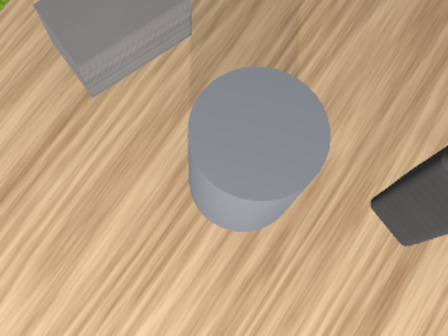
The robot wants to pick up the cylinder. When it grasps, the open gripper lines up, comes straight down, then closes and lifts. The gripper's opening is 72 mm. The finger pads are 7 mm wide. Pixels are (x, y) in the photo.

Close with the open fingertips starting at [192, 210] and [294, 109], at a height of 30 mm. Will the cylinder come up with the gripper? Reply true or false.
true
